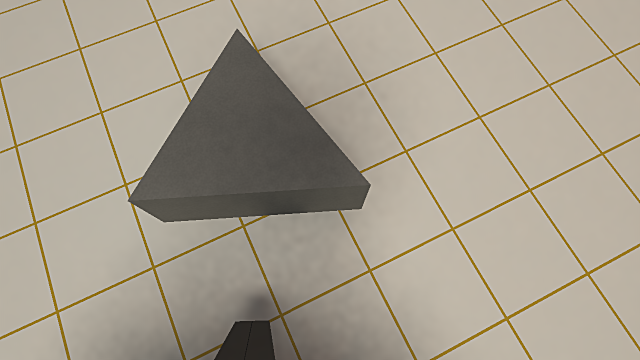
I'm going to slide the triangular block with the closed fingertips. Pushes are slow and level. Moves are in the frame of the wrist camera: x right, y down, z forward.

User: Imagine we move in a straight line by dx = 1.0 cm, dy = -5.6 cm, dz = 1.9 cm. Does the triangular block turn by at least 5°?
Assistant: Yes

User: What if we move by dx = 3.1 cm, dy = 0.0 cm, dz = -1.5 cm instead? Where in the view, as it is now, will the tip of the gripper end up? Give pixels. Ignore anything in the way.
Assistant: (361, 355)

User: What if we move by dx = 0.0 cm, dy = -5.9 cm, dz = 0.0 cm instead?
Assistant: (254, 141)

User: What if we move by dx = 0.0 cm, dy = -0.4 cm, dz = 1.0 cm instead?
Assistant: (259, 310)

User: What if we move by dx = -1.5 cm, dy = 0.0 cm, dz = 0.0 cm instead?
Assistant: (205, 334)
